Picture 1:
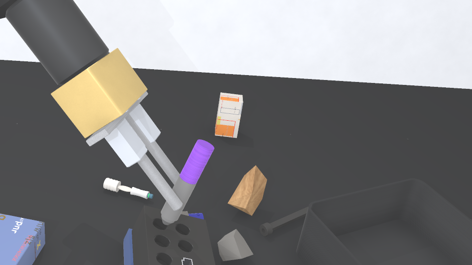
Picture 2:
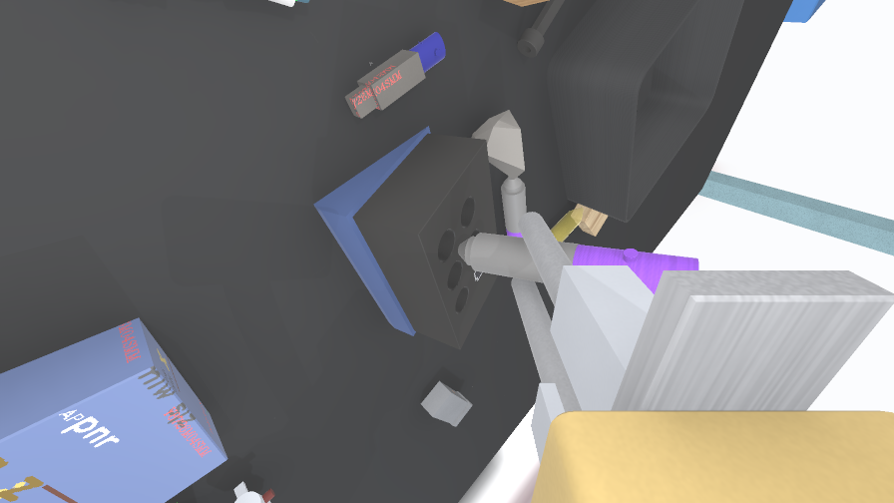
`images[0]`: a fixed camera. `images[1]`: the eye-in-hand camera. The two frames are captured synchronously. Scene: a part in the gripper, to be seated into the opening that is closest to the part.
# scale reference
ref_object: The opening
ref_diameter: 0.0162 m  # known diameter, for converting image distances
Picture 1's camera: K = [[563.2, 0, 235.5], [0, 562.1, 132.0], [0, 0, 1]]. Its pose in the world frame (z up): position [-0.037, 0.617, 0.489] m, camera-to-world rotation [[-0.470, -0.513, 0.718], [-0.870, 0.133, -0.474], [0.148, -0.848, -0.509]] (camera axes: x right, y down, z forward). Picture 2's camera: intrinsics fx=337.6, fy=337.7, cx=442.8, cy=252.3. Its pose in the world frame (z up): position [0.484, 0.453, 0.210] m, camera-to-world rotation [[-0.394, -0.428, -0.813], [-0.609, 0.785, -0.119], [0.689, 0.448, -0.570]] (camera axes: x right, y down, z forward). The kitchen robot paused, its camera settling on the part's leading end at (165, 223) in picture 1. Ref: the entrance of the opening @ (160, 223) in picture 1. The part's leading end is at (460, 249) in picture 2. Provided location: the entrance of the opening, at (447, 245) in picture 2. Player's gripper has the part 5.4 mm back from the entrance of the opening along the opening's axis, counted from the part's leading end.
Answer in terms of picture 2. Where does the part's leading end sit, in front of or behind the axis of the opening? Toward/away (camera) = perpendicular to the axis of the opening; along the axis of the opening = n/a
behind
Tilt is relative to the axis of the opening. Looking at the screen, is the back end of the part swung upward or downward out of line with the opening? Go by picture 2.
upward
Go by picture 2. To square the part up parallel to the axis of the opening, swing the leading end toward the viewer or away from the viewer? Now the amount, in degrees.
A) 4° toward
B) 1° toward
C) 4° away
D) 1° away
A
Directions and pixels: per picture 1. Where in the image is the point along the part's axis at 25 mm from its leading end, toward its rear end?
(175, 202)
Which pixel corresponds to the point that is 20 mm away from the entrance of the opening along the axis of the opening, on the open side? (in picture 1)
(167, 208)
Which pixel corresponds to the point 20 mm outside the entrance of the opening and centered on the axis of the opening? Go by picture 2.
(485, 256)
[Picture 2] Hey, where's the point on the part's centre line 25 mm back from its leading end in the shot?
(509, 256)
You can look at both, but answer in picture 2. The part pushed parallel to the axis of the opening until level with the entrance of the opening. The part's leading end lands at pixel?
(451, 246)
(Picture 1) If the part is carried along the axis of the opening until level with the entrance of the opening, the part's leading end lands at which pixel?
(163, 227)
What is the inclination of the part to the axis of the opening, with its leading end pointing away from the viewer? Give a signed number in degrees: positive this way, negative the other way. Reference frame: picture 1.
-7
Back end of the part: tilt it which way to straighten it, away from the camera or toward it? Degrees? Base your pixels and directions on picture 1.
Toward the camera, 7°
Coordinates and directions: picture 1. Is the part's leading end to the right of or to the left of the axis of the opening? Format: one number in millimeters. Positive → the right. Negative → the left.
4.2
